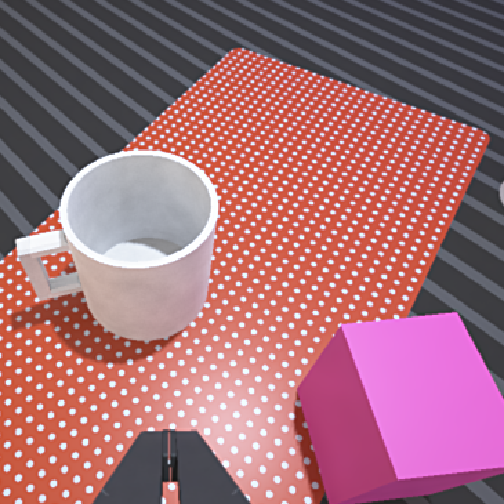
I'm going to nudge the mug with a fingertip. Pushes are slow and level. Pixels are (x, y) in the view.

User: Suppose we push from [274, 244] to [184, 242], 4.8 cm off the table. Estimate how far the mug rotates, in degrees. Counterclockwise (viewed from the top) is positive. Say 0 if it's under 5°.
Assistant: 0
